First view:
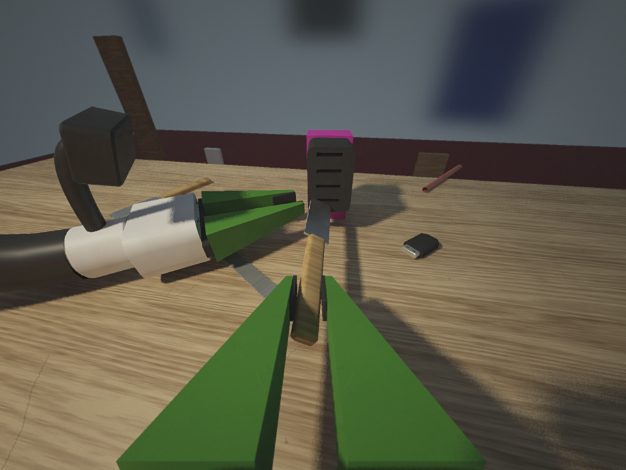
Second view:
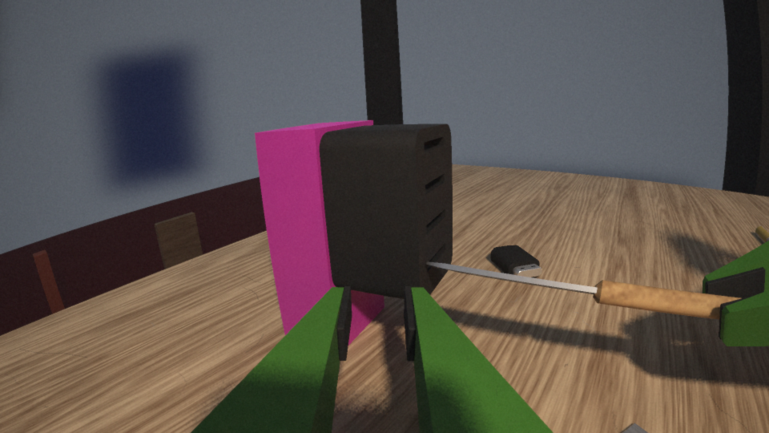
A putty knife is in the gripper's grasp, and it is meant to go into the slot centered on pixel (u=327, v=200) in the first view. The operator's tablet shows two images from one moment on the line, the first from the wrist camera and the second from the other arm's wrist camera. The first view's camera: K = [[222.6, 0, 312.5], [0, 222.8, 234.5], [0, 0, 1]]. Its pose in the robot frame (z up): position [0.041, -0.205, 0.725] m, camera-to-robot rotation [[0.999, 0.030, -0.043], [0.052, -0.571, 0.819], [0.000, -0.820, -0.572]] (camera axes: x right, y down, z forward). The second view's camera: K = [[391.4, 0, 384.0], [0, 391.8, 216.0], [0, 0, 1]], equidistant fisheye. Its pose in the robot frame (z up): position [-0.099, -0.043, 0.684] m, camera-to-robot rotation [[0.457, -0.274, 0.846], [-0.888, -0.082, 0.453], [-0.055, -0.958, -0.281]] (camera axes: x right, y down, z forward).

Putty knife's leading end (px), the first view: (320, 201)
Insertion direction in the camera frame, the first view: [0.02, -0.57, 0.82]
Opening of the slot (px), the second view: (437, 256)
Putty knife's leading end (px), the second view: (434, 265)
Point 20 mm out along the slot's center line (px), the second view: (483, 261)
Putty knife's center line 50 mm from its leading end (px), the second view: (557, 285)
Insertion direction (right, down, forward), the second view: [-0.90, -0.07, 0.42]
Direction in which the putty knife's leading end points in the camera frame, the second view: [-0.87, -0.11, 0.47]
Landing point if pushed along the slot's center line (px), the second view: (431, 264)
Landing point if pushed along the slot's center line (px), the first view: (320, 201)
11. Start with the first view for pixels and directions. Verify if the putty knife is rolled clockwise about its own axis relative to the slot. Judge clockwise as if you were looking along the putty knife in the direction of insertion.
Yes
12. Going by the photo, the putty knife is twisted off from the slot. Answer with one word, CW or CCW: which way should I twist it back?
CCW
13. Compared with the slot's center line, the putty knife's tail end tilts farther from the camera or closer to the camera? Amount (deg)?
Farther, 1 deg
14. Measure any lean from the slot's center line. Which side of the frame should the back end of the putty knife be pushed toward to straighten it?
Right
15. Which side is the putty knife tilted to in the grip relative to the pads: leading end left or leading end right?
Right
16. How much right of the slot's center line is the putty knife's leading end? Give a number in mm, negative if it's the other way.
-7.3
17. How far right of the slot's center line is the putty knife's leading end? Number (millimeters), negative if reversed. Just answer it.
-7.3
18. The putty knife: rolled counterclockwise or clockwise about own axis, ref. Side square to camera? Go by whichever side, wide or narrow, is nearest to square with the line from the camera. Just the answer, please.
Clockwise
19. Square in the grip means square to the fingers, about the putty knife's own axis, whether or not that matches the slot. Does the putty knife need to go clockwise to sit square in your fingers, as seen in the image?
No
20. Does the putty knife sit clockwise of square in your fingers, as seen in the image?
Yes
